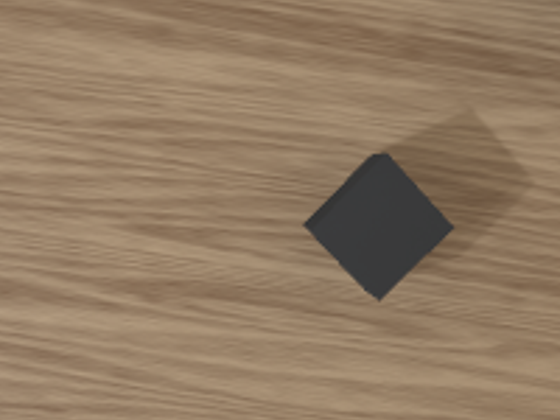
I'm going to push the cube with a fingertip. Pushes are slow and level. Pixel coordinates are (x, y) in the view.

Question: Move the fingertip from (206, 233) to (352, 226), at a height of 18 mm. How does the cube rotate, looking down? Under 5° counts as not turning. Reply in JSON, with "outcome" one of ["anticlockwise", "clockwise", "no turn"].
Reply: {"outcome": "no turn"}
